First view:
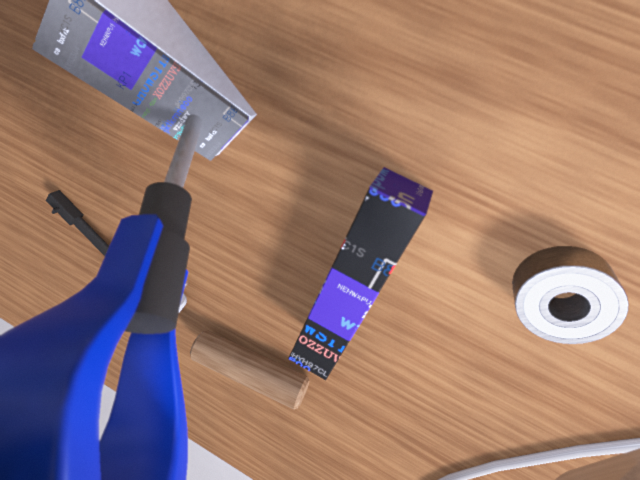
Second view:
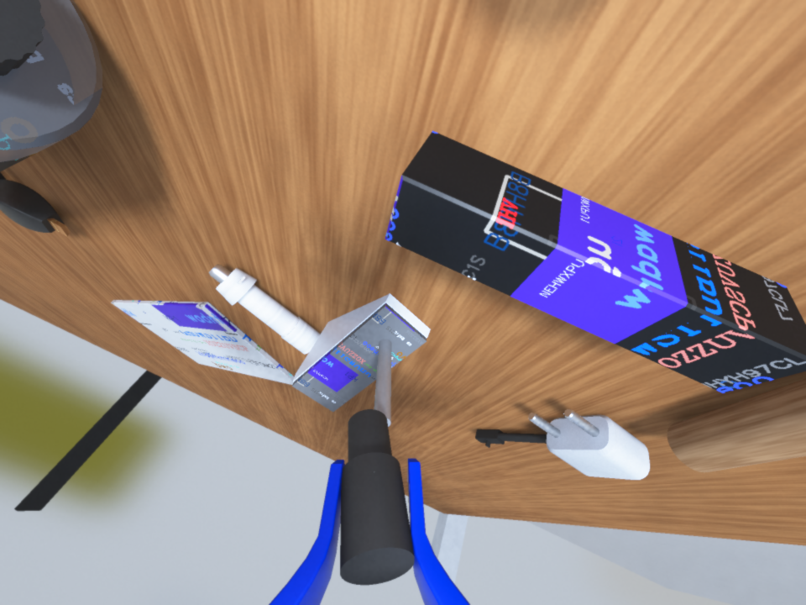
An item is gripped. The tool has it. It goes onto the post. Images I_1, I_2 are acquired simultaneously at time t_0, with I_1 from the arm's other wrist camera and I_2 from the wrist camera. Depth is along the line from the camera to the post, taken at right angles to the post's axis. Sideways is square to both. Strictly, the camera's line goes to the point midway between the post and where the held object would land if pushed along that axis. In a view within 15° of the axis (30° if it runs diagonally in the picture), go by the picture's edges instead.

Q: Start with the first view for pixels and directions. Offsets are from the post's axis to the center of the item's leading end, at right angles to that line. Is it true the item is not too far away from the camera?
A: Yes

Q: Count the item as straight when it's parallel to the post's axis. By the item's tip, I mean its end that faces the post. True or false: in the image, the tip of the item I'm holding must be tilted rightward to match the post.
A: True

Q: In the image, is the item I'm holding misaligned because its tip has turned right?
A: No

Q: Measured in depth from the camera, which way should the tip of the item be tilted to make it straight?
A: Away from the camera
